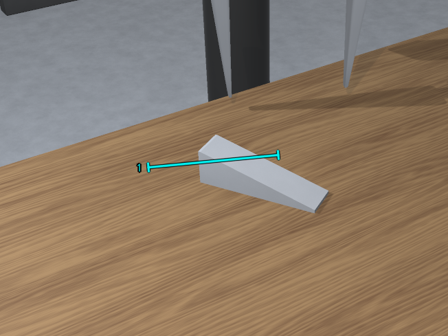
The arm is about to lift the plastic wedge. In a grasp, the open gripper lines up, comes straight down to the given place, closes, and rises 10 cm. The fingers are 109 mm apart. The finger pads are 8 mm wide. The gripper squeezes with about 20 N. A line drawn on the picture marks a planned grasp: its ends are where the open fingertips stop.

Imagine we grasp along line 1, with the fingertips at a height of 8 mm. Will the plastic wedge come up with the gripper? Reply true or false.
false
